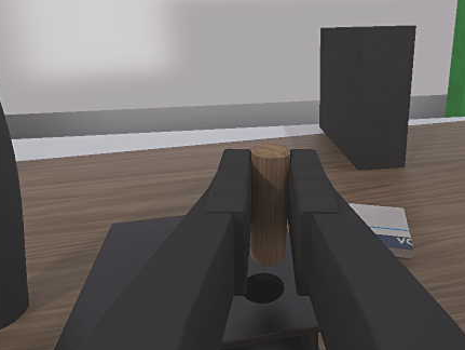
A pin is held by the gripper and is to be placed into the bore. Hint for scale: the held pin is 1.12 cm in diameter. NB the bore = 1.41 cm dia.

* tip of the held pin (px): [268, 257]
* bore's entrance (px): [262, 287]
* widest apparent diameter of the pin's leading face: 28 px
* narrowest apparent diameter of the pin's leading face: 17 px
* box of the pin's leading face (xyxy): [254, 248, 282, 266]
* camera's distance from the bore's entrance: 12.6 cm
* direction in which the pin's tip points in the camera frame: [-0.02, 0.96, 0.27]
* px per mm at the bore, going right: 3.1
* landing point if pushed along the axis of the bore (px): [269, 287]
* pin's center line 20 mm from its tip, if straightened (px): [266, 199]

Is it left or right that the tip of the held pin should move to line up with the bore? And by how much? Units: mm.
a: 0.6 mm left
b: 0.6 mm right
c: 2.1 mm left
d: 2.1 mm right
c

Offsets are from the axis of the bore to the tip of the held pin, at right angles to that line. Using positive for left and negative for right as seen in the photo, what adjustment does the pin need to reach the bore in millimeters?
+2.1 mm

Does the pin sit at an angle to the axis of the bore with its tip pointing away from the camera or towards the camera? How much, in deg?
0.1° towards

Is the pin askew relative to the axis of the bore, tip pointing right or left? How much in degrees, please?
3.1° left

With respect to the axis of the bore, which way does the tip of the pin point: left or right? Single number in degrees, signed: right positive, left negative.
-3.1
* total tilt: 3.1°
